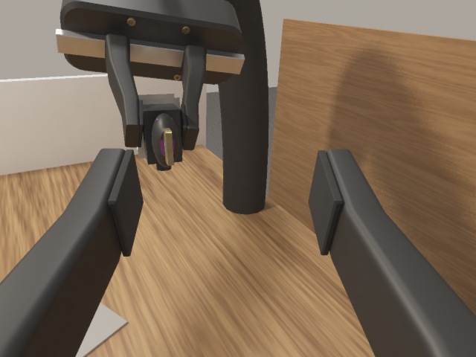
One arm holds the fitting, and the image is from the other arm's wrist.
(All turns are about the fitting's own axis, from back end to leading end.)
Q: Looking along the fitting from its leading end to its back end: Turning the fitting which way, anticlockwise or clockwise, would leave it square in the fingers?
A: clockwise
